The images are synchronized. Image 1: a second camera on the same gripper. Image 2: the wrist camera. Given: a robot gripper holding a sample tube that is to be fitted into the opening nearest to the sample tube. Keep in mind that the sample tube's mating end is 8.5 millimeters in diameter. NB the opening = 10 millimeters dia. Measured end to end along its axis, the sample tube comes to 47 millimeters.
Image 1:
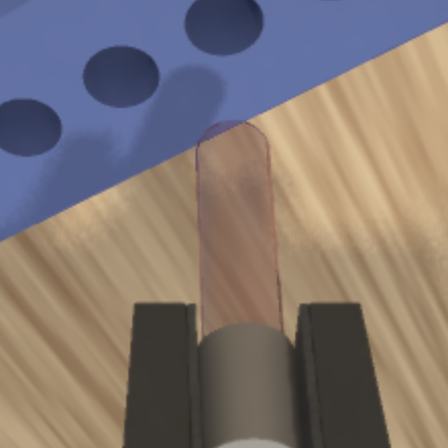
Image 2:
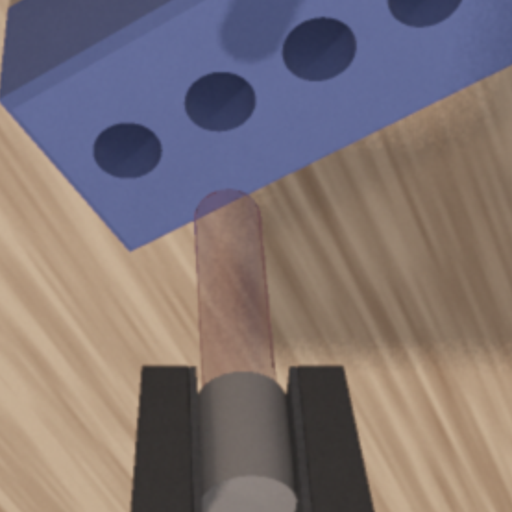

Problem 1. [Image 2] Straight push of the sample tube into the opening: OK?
Yes. It's lined up and straight, so slide it straight in.
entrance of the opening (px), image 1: (224, 23)
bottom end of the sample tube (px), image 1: (232, 145)
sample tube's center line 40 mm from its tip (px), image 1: (247, 413)
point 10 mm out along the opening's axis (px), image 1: (227, 73)
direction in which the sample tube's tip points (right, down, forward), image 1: [0.01, -0.77, 0.64]
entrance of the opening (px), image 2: (220, 102)
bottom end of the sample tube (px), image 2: (227, 212)
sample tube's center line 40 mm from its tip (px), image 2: (244, 453)
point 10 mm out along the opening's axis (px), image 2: (223, 147)
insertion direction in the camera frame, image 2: [0.00, -0.77, 0.64]
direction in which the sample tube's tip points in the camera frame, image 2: [-0.01, -0.77, 0.64]
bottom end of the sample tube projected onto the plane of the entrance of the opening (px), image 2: (220, 102)
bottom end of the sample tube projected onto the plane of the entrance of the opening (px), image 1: (224, 23)
